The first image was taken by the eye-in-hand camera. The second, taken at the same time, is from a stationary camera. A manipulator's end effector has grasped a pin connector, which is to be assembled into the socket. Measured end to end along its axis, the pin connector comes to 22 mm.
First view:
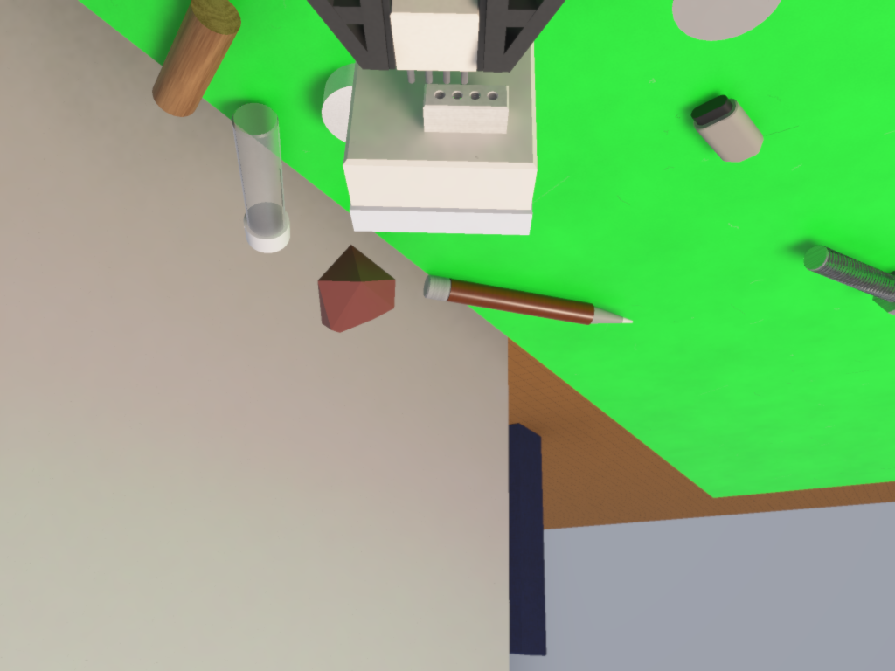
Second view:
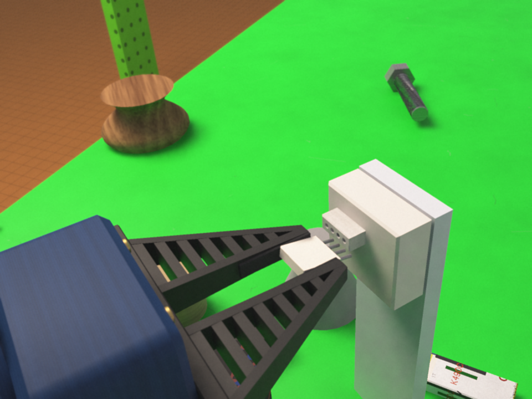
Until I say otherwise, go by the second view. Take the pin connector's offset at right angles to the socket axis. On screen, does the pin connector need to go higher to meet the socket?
Yes

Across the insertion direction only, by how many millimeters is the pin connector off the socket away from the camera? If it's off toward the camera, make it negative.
-2.2 mm

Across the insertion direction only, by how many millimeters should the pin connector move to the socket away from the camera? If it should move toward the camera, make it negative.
+2.2 mm

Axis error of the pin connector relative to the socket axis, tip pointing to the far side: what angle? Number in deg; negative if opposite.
8

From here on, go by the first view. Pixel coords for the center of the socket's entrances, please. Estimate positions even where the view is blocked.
(466, 95)

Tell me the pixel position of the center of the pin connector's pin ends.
(437, 80)

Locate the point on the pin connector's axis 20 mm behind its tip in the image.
(435, 10)

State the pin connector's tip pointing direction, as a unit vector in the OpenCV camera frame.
[0.01, 0.26, 0.97]

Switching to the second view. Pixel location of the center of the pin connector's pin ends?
(341, 247)

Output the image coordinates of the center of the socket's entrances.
(335, 233)

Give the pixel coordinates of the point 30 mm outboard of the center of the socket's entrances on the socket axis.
(264, 266)

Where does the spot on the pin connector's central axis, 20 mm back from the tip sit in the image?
(295, 262)

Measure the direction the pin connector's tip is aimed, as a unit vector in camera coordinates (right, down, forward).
[0.86, -0.21, 0.47]

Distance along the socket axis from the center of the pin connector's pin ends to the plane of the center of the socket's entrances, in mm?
1.3 mm

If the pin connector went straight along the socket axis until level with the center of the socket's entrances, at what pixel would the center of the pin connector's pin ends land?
(344, 246)

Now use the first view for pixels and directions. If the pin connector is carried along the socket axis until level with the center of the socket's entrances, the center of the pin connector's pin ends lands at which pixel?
(438, 85)
